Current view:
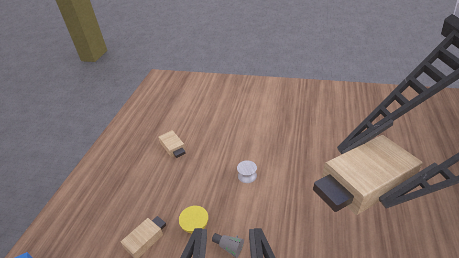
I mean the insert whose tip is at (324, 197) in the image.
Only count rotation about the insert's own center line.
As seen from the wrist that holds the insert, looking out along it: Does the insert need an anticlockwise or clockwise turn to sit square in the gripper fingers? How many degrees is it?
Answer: Anticlockwise, 12°
